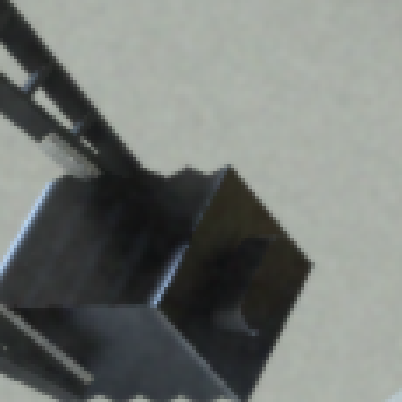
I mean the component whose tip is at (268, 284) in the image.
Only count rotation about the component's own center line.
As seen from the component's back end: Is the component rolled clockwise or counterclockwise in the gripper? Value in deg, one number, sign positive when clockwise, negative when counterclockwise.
5
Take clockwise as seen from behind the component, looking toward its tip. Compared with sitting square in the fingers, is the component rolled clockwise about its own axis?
yes
